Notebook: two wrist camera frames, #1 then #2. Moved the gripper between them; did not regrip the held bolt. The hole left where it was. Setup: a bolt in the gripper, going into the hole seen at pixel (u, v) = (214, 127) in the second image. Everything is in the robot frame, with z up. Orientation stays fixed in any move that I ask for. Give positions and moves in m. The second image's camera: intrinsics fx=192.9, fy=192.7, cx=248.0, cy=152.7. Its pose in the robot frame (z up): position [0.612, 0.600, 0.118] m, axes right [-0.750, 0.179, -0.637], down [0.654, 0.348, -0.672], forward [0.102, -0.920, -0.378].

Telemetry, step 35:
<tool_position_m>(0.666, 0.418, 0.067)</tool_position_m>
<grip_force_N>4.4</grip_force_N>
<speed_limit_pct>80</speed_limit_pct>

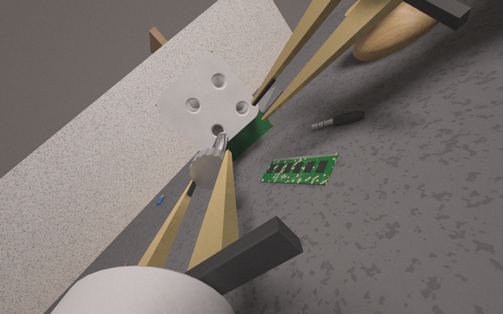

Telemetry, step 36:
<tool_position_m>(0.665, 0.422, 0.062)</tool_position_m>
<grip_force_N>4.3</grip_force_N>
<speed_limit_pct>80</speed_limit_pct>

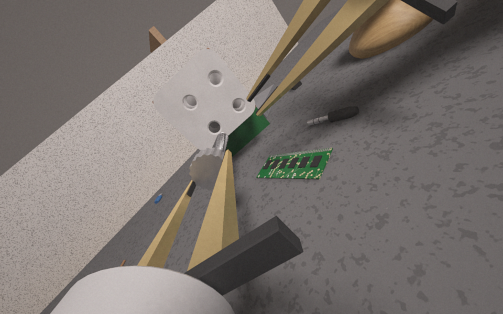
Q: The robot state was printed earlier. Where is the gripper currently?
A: (0.665, 0.422, 0.062)
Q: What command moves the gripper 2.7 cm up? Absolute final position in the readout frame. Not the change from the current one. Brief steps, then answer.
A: Now at (0.665, 0.422, 0.062)
Move by (0.000, 0.000, 0.027)
x: 0.665 + 0.000 = 0.665
y: 0.422 + 0.000 = 0.422
z: 0.062 + 0.027 = 0.089
Answer: (0.665, 0.422, 0.089)
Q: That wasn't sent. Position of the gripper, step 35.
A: (0.666, 0.418, 0.067)
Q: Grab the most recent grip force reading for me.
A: 4.3 N
